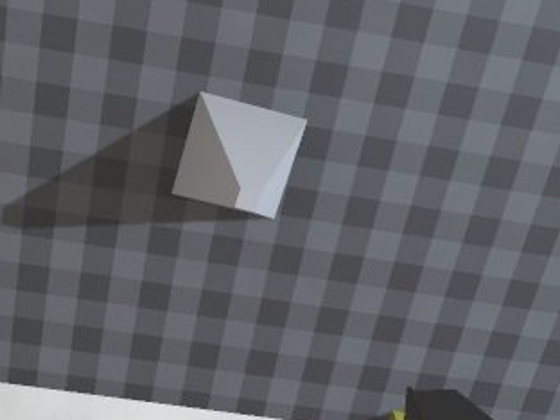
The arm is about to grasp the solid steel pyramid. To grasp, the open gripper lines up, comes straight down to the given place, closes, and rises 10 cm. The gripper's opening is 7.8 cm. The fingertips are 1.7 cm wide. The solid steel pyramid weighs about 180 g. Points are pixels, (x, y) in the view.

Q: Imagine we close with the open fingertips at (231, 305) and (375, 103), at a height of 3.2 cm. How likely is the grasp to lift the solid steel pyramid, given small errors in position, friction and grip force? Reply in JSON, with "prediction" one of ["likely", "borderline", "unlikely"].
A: {"prediction": "unlikely"}
